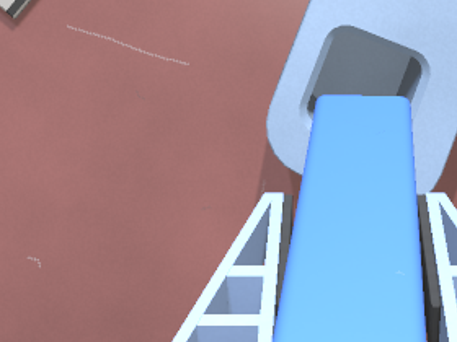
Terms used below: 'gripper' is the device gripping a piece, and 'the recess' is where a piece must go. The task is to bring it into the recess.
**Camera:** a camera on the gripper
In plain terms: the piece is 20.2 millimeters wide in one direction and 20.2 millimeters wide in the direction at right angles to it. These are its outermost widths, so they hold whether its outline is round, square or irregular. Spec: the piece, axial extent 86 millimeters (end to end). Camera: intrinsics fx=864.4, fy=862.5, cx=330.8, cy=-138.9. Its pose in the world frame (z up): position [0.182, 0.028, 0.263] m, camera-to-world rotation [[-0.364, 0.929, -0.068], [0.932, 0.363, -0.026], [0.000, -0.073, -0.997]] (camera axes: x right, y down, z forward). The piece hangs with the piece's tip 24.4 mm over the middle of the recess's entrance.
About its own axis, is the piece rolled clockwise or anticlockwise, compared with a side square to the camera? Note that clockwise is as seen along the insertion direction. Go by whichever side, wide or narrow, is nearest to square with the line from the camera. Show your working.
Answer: Across its leading end, its midline runs from (318, 138) to (408, 140)
Square to the camera, that would run from (318, 136) to (408, 142)
So it's rolled about 3° anticlockwise
Answer: anticlockwise

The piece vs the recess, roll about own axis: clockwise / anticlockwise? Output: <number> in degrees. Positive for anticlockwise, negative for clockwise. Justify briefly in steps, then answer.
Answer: Across its leading end, its midline runs from (318, 138) to (408, 140)
Matched to the recess, that would run from (321, 122) to (404, 155)
So it's rolled about 21° anticlockwise
Answer: +21

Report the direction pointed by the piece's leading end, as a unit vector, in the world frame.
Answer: [-0.24, -0.03, -0.97]

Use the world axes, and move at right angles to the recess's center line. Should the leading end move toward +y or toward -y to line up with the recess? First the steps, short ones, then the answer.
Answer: Move to the right ≈ 1.3 mm, along [-0.36, 0.93, 0.00]
Move toward the bottom of the picture ≈ -5.5 mm, along [0.93, 0.36, 0.00]
y: 1.3 × 0.93 + -5.5 × 0.36 = -0.8 mm
Answer: -y

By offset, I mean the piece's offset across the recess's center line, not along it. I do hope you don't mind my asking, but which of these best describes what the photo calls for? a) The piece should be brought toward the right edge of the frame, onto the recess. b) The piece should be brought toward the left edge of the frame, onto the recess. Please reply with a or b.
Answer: a

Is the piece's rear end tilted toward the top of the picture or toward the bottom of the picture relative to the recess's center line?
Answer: down

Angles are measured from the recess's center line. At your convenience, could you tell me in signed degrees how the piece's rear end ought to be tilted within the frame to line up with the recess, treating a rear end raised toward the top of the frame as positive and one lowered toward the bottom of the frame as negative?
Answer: +13°

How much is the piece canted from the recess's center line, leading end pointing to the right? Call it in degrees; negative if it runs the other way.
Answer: +4

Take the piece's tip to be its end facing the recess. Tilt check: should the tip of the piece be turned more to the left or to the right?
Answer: left

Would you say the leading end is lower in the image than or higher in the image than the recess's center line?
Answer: lower

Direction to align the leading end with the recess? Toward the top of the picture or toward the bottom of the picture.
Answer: up

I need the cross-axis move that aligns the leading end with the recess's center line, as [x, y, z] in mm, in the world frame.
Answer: [-5.6, -0.7, 0.0]

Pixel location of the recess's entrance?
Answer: (364, 91)

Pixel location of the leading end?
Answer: (363, 139)

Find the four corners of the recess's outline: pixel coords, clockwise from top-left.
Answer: (337, 28), (427, 63), (392, 155), (302, 119)

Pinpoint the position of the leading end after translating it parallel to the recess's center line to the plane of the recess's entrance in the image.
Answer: (359, 114)

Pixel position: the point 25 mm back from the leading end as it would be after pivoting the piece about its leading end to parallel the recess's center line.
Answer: (368, 172)
